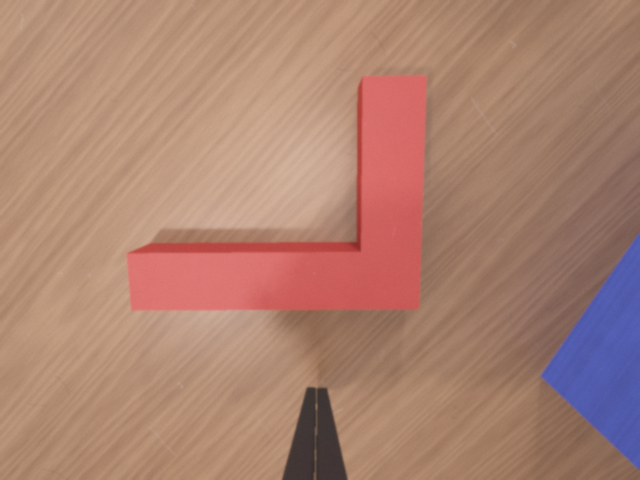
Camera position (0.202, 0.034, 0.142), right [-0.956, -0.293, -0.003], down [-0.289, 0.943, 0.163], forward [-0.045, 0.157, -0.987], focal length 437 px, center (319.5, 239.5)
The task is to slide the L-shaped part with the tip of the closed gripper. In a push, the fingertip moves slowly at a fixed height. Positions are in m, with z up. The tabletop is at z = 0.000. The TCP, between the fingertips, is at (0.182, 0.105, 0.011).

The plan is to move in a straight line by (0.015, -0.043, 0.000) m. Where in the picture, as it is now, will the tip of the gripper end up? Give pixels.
(312, 260)

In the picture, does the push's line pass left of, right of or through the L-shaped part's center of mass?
Through it

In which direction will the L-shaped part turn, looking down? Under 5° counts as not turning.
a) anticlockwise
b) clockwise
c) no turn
c

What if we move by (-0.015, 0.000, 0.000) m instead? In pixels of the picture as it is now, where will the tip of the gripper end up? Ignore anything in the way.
(360, 411)

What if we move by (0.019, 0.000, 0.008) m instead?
(256, 394)
